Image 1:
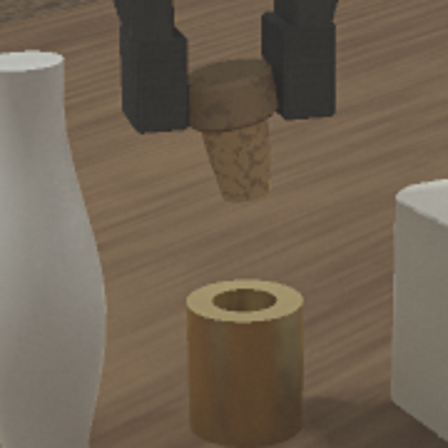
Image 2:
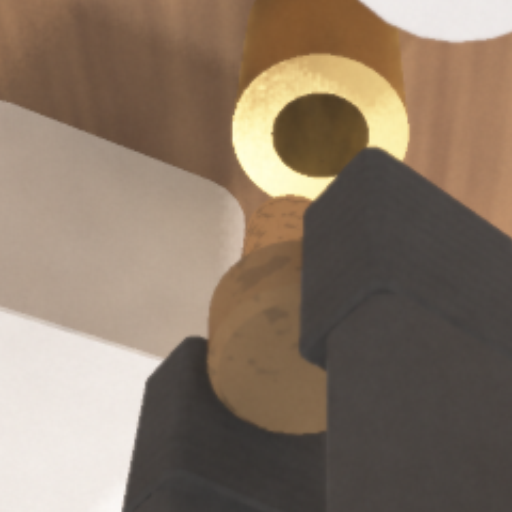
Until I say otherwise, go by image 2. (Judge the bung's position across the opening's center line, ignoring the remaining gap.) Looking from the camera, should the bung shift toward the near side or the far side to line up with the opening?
Far side
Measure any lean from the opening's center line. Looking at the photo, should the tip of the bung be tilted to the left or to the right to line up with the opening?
To the right.
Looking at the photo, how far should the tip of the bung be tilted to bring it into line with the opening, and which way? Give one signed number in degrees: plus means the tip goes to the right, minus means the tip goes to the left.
5°
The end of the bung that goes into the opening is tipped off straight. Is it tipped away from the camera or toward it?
away
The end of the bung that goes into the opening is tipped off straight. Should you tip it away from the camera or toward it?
toward
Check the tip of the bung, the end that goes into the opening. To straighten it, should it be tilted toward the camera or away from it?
Toward the camera
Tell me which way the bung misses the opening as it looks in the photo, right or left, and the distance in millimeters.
Left, 3 millimeters
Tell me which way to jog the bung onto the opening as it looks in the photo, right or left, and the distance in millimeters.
Right, 3 millimeters
